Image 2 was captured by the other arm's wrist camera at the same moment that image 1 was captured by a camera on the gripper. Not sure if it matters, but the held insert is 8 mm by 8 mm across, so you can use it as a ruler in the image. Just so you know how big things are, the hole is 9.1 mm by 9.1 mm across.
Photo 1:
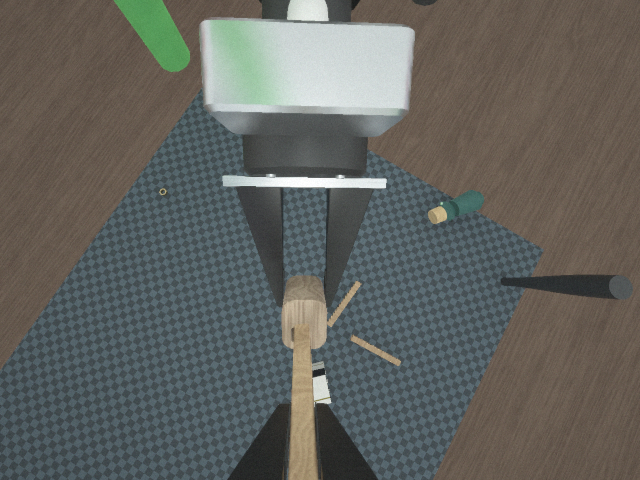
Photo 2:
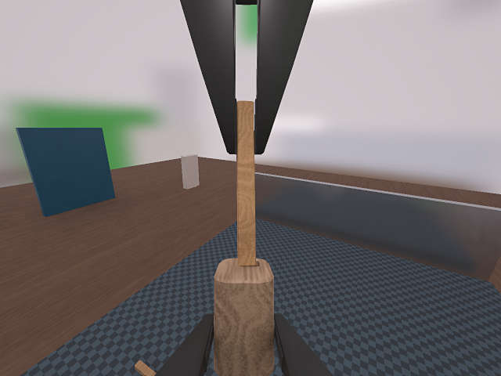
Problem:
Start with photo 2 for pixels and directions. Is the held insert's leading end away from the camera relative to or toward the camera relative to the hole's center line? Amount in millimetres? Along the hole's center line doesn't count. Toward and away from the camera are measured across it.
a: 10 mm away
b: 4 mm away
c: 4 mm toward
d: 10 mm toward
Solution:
c
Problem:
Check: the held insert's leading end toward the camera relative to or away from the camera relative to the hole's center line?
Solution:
toward
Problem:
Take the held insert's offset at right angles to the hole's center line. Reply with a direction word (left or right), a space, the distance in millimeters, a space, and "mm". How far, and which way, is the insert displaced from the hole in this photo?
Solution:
left 2 mm
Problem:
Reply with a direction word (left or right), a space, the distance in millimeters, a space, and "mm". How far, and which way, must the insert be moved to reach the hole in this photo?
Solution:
right 2 mm
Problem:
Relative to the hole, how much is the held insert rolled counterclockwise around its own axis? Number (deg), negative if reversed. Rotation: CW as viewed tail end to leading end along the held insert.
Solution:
5.7
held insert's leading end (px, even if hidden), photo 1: [302, 329]
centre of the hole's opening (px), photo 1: [299, 334]
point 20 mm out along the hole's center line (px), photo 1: [298, 360]
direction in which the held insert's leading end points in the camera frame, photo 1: [-0.04, -0.24, 0.97]
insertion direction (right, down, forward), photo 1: [-0.03, -0.25, 0.97]
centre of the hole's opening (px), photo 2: [249, 263]
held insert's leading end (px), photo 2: [246, 263]
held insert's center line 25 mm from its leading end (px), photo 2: [245, 209]
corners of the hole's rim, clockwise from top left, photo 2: [240, 260], [258, 260], [259, 266], [240, 266]
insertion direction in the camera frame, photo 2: [0.00, 1.00, -0.06]
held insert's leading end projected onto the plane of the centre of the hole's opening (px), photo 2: [246, 266]
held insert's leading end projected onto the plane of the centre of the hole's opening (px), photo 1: [302, 328]
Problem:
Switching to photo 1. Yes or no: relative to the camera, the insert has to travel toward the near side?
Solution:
No
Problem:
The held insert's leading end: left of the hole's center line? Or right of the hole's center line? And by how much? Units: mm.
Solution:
2 mm right
